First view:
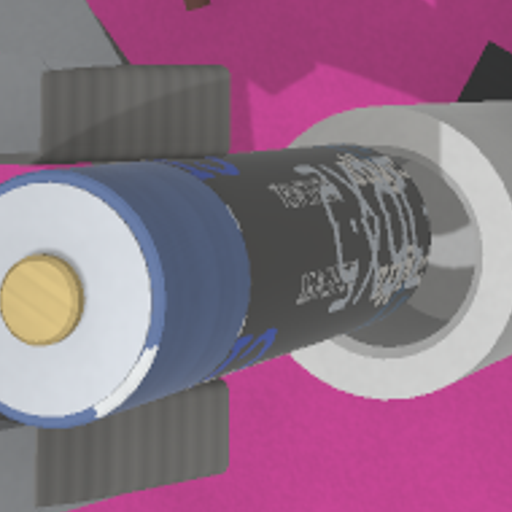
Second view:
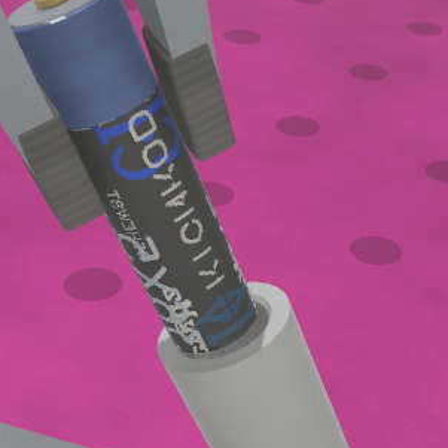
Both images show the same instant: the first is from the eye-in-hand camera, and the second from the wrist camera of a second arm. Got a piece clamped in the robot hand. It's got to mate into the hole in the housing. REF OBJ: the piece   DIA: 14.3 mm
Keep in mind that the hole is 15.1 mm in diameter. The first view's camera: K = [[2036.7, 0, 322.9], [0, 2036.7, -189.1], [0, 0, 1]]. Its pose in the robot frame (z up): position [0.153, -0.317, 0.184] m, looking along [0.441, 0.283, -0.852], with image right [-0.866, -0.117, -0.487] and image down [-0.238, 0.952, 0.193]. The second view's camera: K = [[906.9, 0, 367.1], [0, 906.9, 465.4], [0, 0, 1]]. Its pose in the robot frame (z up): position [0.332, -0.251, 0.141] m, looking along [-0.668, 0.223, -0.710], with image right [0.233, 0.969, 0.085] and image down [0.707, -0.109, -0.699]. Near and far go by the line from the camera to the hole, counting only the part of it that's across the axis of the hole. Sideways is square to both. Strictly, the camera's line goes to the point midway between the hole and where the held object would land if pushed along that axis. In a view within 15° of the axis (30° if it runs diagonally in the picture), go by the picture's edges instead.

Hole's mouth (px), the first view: (381, 251)
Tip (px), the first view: (346, 234)
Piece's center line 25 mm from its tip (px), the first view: (221, 261)
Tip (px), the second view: (215, 325)
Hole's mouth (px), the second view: (223, 325)
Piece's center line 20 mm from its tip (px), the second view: (162, 216)
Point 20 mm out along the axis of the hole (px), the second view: (171, 219)
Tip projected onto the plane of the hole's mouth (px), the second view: (220, 335)
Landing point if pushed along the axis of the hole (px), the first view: (354, 233)
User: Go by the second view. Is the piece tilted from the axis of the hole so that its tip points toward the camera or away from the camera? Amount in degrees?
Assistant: 0°
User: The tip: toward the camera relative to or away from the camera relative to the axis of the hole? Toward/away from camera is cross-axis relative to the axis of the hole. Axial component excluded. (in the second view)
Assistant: Toward
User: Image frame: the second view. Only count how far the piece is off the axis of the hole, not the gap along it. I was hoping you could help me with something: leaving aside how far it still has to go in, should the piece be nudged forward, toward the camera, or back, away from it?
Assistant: back
